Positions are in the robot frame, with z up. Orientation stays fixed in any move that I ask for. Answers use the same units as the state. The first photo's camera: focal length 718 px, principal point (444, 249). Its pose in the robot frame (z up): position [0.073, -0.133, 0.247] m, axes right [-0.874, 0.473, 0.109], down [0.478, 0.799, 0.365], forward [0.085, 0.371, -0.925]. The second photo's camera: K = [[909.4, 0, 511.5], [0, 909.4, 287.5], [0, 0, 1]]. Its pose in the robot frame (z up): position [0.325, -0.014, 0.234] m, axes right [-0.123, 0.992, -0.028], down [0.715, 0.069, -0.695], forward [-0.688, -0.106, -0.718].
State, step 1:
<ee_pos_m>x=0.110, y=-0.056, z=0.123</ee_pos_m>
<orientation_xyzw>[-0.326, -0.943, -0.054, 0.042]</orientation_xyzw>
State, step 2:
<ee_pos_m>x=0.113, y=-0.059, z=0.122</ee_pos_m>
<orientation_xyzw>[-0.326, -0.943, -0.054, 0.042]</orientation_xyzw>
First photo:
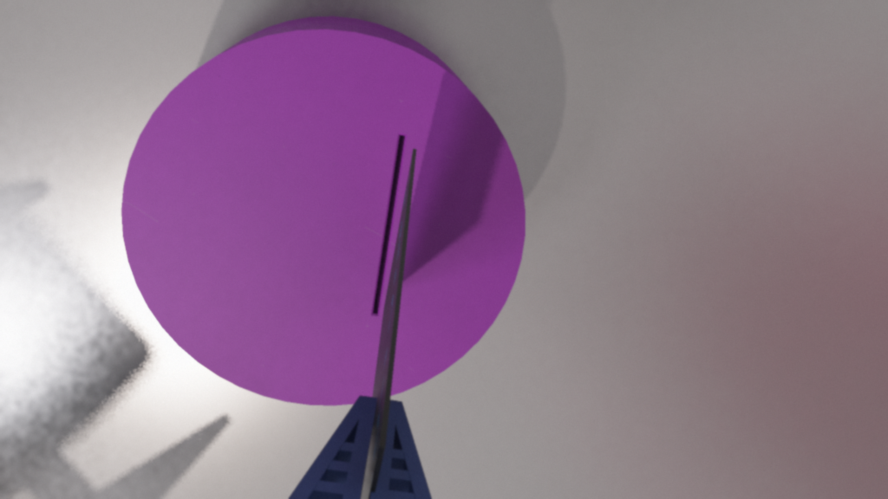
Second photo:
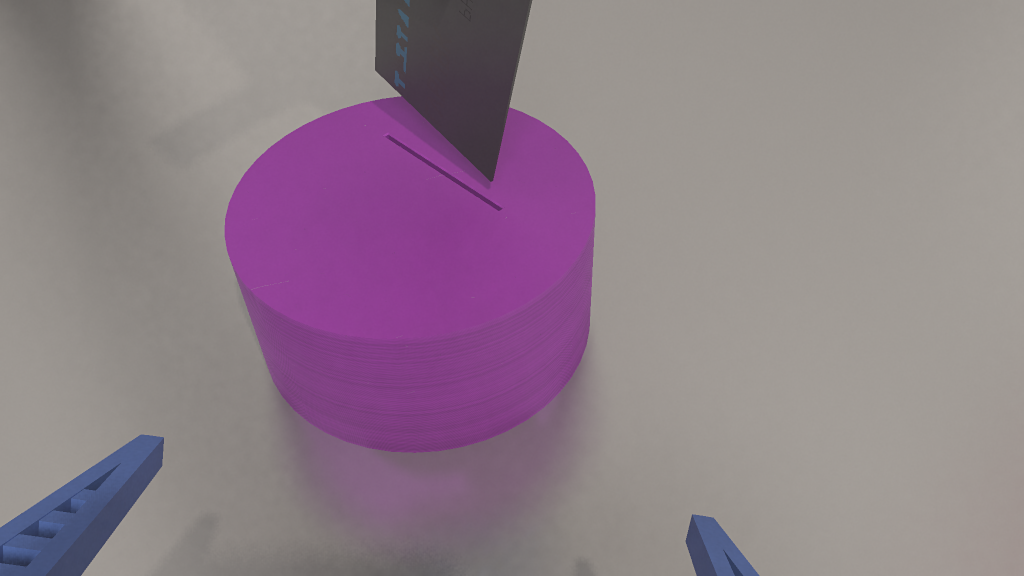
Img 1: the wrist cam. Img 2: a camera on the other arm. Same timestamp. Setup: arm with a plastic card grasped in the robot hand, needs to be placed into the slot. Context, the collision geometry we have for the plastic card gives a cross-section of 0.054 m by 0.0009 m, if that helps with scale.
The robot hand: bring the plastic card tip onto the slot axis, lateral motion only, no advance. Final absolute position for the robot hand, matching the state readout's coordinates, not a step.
x=0.117, y=-0.057, z=0.122
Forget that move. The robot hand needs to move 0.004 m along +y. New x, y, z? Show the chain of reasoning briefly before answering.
Now at x=0.113, y=-0.059, z=0.122
Move by x=0.000, y=0.004, z=0.000
x: 0.113 + 0.000 = 0.113
y: -0.059 + 0.004 = -0.055
z: 0.122 + 0.000 = 0.122
Final answer: x=0.113, y=-0.055, z=0.122
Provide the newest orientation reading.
[-0.326, -0.943, -0.054, 0.042]
